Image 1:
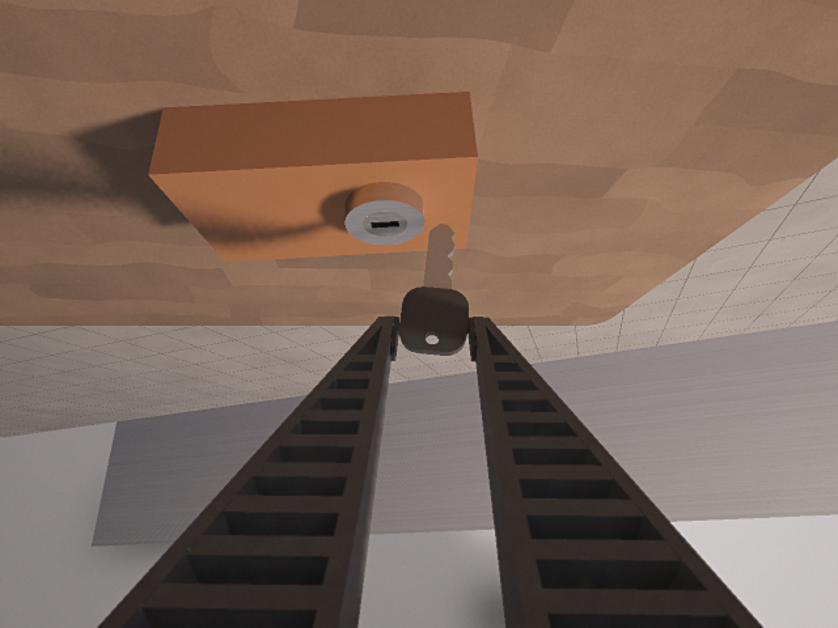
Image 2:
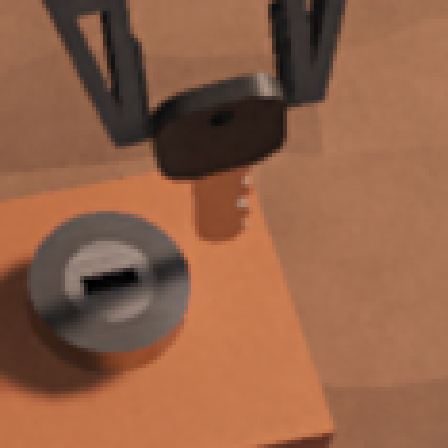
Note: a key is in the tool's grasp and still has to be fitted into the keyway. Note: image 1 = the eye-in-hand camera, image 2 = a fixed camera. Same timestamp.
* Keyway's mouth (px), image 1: (385, 224)
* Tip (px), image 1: (443, 226)
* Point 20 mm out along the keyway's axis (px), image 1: (386, 278)
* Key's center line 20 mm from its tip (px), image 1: (438, 282)
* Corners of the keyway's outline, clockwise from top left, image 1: (370, 222), (398, 220), (399, 226), (371, 228)
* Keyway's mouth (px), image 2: (110, 280)
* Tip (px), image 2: (223, 234)
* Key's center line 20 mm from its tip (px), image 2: (220, 171)
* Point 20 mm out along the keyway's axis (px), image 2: (121, 215)
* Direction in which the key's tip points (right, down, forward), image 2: [0.15, 0.38, 0.92]
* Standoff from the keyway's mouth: 3.5 mm
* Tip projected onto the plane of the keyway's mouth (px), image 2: (220, 245)
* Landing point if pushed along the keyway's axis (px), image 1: (442, 217)
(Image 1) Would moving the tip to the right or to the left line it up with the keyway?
Left
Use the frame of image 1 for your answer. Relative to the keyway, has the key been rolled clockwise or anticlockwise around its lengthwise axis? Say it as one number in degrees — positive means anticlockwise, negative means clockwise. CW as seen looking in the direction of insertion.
-1
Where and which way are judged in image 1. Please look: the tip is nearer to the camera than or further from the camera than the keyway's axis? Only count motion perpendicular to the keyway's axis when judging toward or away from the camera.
Nearer
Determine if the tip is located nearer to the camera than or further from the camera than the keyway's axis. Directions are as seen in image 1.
Nearer
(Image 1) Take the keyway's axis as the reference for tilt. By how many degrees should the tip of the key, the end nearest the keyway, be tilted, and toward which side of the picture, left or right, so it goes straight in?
9° to the left
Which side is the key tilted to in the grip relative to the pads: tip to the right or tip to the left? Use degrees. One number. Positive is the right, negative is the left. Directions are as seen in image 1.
5
